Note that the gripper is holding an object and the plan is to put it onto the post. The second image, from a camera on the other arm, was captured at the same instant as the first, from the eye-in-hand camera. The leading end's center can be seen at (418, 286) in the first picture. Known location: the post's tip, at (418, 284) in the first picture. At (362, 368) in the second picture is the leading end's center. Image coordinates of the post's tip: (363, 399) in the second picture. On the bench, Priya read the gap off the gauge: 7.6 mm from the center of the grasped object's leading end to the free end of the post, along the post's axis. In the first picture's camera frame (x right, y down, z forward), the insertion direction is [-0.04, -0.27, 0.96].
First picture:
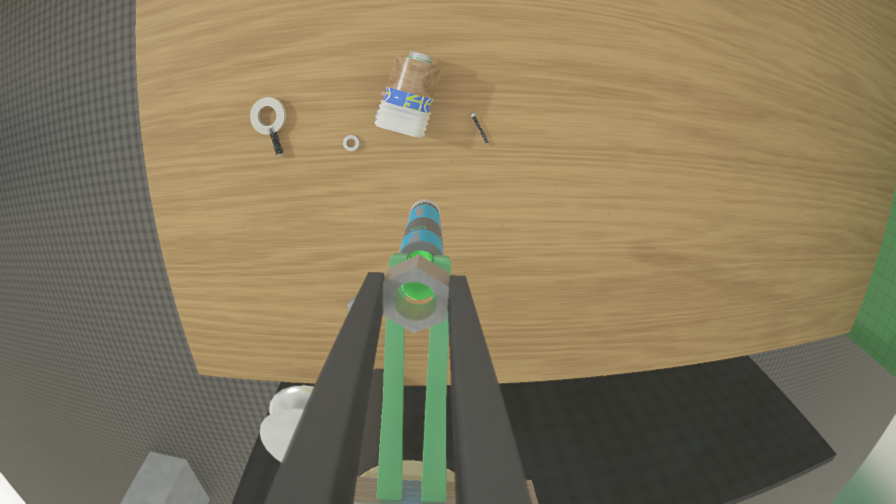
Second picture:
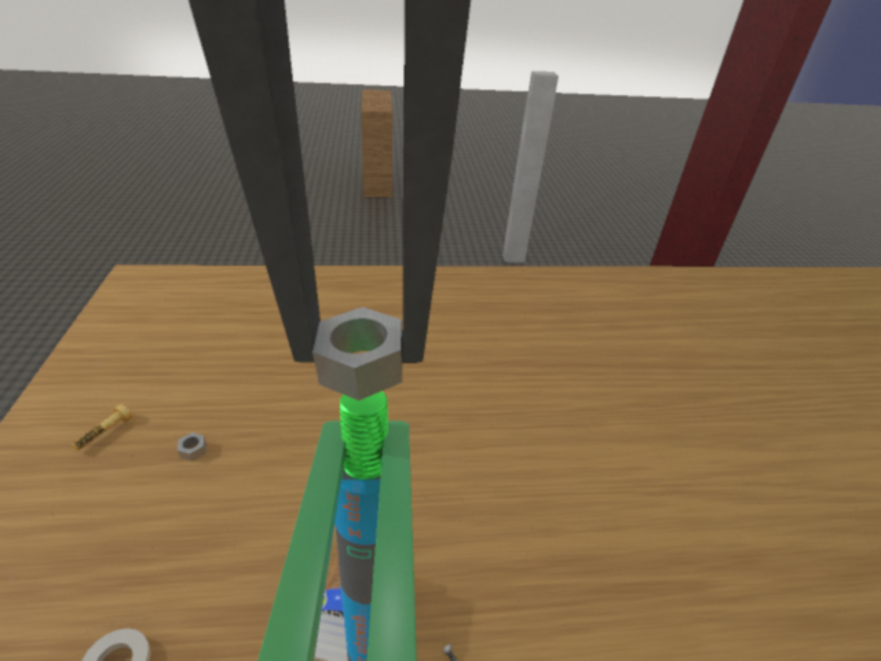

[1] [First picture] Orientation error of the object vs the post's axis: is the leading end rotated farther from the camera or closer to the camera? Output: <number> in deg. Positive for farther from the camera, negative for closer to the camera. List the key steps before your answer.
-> Leading end at (418, 286)
10 mm back along its center line: (415, 301)
If it were straight, that would be at (417, 298)
The difference has a component of 3.5 px farther from the camera
At about 3.13 px/mm, that's 3.5 / 3.13 = 1.1 mm
Its tail end leans asin(1.1 / 10) = 6° that way, so its leading end points closer to the camera
=> -6
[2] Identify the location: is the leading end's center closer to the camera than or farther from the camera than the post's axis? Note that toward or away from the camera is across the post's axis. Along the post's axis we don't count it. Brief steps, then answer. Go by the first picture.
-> The first picture: leading end at (418, 286), post at (418, 284)
The second picture: leading end at (362, 368), post at (363, 399)
Let g be the gap along the axis, d the offset away from the first picture's camera, and s the offset to the right in the first picture
s ≈ -0.2 mm
In the first picture it looks 0.6 mm out along the axis: 0.35 g + 0.94 d = 0.6
In the second picture it looks 7.3 mm out along the axis: 0.78 g - 0.62 d - 0.09 s = 7.3
Solving: g = 7.6 mm, d = -2.2 mm
=> Closer
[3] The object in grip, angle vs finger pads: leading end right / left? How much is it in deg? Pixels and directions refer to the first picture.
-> 3° right
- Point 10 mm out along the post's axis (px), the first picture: (417, 295)
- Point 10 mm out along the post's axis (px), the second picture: (362, 365)
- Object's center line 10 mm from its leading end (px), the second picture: (358, 335)
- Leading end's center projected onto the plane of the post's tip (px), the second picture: (363, 393)
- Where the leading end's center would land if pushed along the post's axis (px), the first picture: (418, 278)
